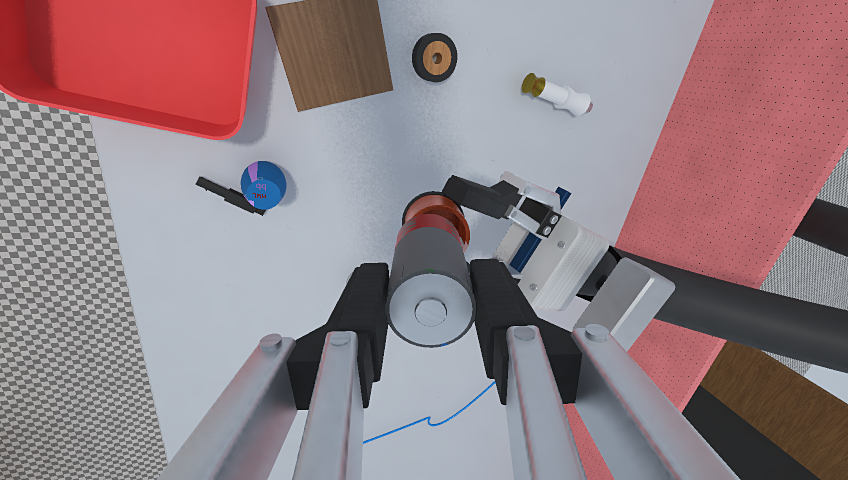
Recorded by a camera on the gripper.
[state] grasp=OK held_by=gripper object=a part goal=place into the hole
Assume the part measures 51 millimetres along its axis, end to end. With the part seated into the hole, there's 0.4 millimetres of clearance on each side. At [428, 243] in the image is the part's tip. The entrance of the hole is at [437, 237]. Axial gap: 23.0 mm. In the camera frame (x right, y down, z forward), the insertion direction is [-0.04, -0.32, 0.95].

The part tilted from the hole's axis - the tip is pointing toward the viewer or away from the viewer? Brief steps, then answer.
If it were straight, the part would be seen about 19° from end-on
It's seen about 22° from end-on
Its rear end leans 22 - 19 = 3° away from the viewer, so its tip points toward the viewer
So: Toward

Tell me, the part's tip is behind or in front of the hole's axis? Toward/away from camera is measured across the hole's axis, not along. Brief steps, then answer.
Tip at [428, 243], hole at [437, 237]
Gap along the axis ≈ 23.0 mm
Pushed straight in, it lands at [424, 228]
Its miss has a component of 12.0 px toward the viewer
Scale that way ≈ 2.04 px/mm
Offset = 12.0 / 2.04 = 5.9 mm
So: In front

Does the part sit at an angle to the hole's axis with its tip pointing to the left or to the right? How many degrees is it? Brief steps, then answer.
Tip at [428, 243]
50 mm back along its center line: [430, 310]
If it were straight, that would be at [440, 301]
The difference has a component of 11.5 px to the left
At about 3.56 px/mm, that's 11.5 / 3.56 = 3.2 mm
Its rear end leans asin(3.2 / 50) = 4° that way, so its tip points to the right
So: Right, 4°
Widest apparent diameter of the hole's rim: 57 px
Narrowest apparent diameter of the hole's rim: 54 px
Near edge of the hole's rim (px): [430, 210]
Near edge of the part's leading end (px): [420, 214]
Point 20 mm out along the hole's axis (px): [442, 251]
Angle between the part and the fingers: 0°
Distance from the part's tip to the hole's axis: 7.6 mm
